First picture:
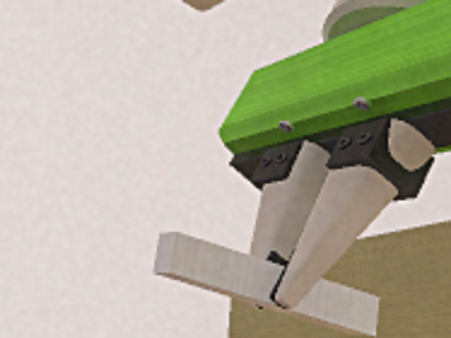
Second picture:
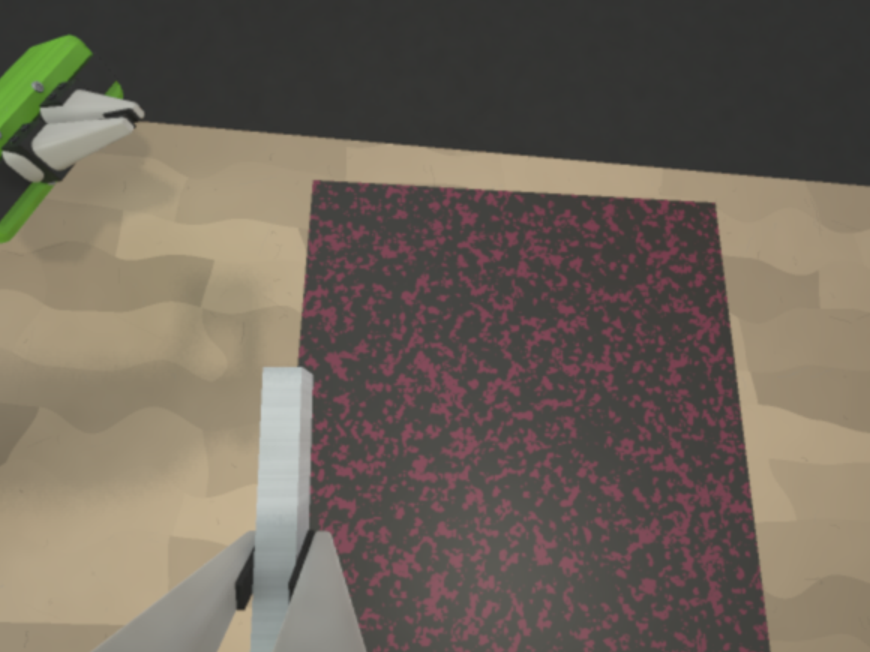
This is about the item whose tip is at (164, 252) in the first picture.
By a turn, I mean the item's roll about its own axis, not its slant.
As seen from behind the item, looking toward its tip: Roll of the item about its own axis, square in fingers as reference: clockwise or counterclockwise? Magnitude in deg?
0 degrees
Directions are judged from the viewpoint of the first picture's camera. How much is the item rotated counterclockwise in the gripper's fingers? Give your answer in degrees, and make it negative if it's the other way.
0
